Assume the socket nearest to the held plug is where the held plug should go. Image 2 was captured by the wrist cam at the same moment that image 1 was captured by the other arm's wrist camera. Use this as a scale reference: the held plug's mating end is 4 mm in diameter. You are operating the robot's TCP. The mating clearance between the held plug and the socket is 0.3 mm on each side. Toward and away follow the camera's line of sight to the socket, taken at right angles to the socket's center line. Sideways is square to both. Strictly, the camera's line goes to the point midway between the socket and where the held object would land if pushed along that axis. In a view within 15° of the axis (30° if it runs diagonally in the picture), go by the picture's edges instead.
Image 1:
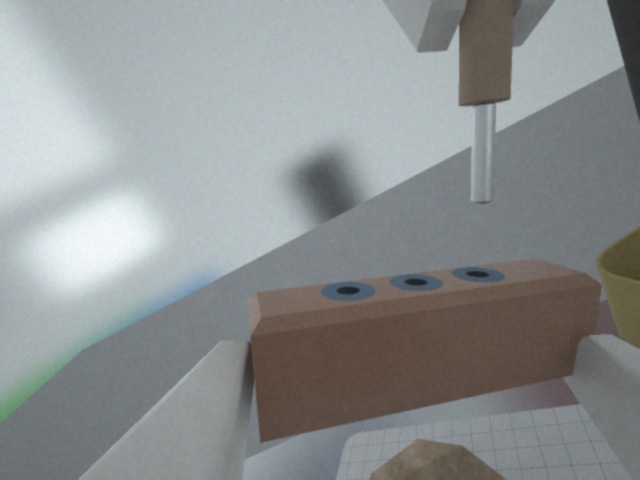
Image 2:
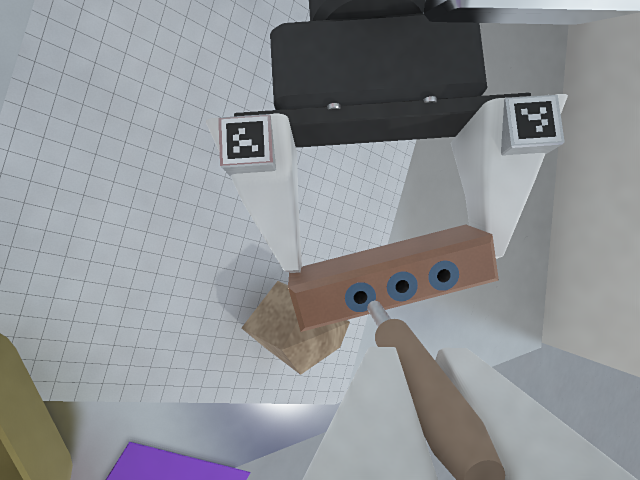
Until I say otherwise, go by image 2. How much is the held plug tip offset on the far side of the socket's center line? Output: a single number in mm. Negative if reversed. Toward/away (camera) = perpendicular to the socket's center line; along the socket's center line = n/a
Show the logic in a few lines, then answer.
Image 2: tip at (373, 306), socket at (360, 297)
Image 1: tip at (481, 203), socket at (477, 274)
Let g be the gap along the axis, d the offset away from image 2's camera, and s the offset to the right in image 2
s ≈ 2.4 mm
In image 2 it looks 3.9 mm out along the axis: 0.39 g + 0.92 d - 0.02 s = 3.9
In image 1 it looks 13.5 mm out along the axis: 0.96 g + 0.19 d - 0.22 s = 13.5
Solving: g = 15.0 mm, d = -2.1 mm
Final answer: -2.1
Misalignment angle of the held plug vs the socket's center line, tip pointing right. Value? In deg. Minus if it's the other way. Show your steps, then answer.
Tip at (373, 306)
50 mm back along its center line: (457, 436)
If it were straight, that would be at (443, 440)
The difference has a component of 14.1 px right
At about 6.89 px/mm, that's 14.1 / 6.89 = 2.0 mm
Its rear end leans asin(2.0 / 50) = 2° that way, so its tip points left
Final answer: -2
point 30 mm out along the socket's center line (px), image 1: (485, 122)
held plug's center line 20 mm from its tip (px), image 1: (484, 90)
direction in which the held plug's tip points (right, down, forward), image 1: [0.08, 0.97, 0.23]
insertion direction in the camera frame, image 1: [0.04, 0.98, 0.22]
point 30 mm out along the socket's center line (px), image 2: (380, 342)
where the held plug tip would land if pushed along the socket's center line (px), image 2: (364, 288)
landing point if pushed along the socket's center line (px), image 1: (477, 279)
